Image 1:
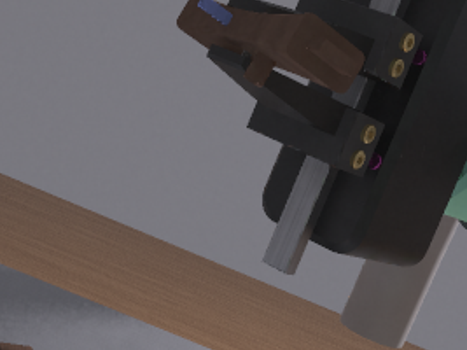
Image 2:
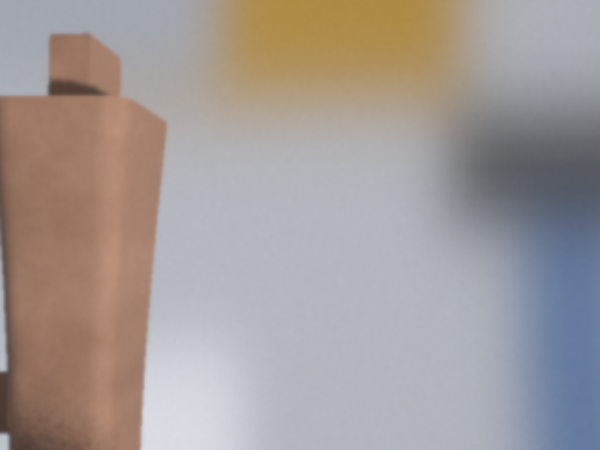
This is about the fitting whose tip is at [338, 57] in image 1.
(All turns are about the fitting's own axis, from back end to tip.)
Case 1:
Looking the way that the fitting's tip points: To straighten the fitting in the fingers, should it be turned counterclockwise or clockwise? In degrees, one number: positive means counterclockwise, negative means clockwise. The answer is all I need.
-10
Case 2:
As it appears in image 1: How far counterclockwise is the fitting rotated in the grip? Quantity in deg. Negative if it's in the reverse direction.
-10
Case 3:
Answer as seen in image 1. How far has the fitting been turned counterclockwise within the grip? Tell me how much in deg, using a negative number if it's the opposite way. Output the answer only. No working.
-10
